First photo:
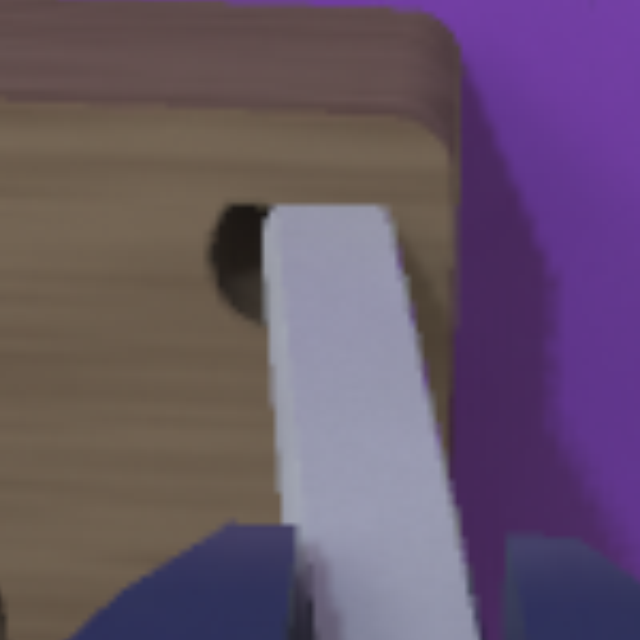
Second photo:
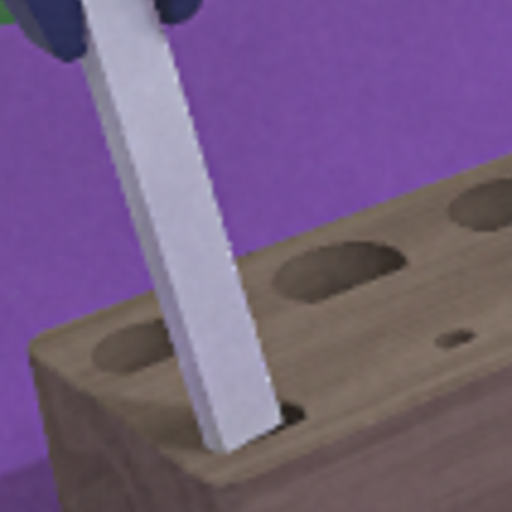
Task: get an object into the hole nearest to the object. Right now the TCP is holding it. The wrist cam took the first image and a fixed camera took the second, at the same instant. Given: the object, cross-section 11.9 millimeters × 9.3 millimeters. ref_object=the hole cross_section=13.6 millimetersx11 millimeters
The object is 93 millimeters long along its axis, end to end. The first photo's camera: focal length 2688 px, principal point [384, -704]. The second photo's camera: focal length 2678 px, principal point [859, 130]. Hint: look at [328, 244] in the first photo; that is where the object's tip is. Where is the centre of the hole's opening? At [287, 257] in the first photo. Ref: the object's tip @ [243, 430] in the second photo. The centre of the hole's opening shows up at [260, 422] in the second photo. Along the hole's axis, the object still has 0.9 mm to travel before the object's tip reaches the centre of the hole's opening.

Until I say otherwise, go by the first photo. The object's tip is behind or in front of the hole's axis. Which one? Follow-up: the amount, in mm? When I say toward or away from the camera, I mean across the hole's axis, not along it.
2.3 mm in front

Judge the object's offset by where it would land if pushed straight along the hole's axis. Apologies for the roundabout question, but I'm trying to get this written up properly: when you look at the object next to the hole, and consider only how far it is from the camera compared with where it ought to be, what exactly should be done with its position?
Move it farther from the camera

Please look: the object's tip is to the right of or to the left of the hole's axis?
right

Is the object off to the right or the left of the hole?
It's off to the right.

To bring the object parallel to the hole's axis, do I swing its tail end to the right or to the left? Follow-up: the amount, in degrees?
7 deg left

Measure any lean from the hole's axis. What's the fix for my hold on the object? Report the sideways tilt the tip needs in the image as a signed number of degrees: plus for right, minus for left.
7°

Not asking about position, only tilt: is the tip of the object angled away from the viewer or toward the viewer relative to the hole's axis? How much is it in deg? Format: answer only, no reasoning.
2 deg away
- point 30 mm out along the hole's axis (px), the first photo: [254, 393]
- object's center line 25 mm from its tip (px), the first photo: [344, 353]
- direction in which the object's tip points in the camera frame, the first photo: [-0.07, 0.01, 1.00]
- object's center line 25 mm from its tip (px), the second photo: [199, 291]
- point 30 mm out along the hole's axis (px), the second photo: [229, 246]
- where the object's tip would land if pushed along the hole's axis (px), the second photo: [244, 435]
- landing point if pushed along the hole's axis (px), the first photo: [329, 240]
